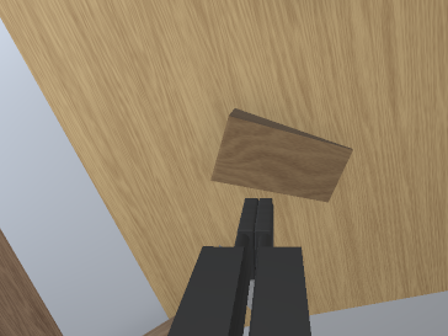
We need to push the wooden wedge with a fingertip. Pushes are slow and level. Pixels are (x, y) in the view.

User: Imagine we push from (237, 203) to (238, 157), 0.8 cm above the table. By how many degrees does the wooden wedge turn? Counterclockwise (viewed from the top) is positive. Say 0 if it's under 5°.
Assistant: -25
